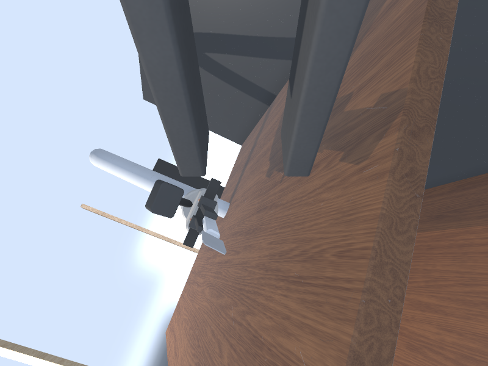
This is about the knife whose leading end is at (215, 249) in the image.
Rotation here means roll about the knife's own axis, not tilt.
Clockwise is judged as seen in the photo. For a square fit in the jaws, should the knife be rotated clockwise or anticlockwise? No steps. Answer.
Anticlockwise
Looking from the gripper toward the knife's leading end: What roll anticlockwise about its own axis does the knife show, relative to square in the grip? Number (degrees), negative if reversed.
6
